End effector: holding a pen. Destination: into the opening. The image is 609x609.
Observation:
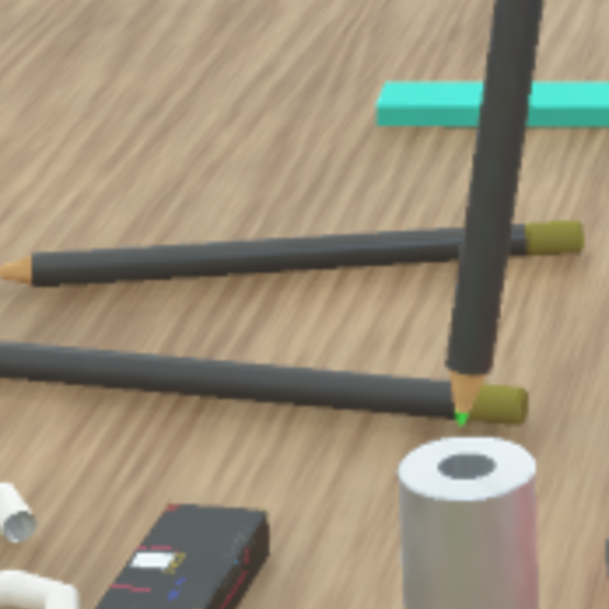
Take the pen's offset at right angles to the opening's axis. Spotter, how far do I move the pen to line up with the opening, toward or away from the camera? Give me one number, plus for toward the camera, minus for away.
+3 mm

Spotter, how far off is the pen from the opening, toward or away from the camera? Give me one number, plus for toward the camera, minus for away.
-3 mm

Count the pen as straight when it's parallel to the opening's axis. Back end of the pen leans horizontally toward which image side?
Right

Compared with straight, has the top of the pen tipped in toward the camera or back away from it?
It has tipped 3 degrees back away from the camera.

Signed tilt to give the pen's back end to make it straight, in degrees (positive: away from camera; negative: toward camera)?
-3°

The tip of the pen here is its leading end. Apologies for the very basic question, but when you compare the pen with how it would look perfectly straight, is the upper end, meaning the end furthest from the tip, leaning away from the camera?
Yes
